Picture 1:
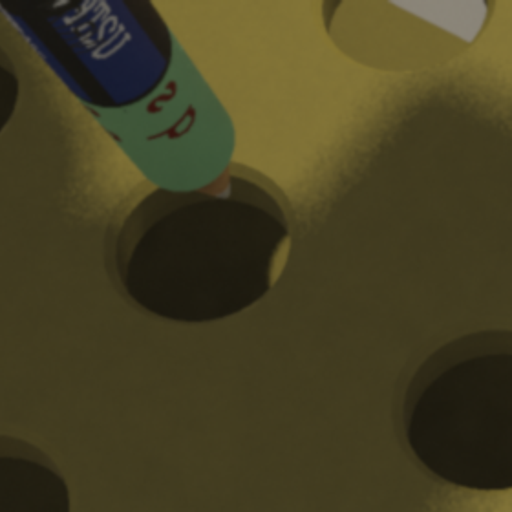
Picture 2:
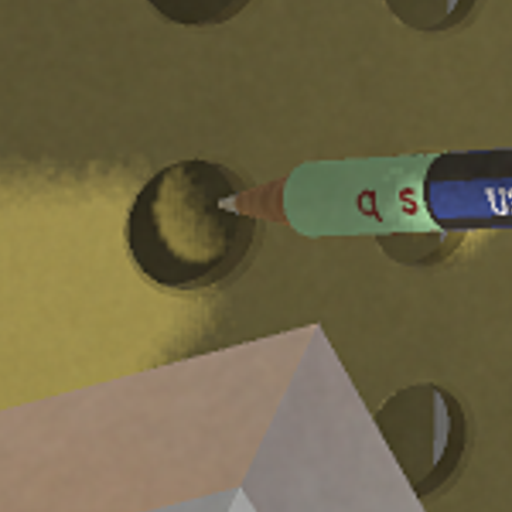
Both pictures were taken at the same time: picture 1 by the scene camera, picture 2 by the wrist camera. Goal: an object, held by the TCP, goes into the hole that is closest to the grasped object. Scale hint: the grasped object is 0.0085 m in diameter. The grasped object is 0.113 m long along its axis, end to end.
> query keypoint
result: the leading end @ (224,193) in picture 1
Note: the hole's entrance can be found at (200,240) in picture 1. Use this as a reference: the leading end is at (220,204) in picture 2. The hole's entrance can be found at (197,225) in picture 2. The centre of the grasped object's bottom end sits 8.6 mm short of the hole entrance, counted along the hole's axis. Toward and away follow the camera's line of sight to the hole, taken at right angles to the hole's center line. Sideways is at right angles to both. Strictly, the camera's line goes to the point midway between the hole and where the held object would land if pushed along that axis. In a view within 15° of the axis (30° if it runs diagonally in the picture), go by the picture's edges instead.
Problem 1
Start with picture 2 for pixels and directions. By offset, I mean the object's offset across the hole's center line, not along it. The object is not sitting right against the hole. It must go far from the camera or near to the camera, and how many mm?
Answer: Far from the camera, by 2.4 mm.
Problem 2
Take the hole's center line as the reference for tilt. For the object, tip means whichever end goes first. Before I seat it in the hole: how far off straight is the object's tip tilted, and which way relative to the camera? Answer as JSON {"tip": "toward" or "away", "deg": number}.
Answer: {"tip": "toward", "deg": 12}
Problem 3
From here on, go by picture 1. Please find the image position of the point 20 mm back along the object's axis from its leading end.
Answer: (166,118)
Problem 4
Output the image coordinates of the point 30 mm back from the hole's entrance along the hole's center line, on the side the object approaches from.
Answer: (125,35)
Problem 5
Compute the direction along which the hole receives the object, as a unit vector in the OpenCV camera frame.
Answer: [0.04, 0.44, 0.89]
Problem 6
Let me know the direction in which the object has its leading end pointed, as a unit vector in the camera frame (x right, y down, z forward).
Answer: [0.07, 0.17, 0.98]
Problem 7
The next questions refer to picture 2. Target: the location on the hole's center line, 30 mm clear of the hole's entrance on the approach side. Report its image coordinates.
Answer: (327,258)
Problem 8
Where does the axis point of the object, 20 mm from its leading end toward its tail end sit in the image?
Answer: (348,197)
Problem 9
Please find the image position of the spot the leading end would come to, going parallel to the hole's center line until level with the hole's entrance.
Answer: (186,196)
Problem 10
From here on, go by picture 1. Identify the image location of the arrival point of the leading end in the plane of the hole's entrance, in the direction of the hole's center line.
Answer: (242,246)
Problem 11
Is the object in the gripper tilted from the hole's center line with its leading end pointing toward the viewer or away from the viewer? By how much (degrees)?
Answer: 15° away
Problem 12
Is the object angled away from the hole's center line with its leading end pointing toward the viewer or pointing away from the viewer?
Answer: Away
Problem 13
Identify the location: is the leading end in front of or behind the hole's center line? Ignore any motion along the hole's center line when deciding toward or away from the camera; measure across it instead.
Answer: In front
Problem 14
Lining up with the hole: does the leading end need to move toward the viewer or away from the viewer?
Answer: Away
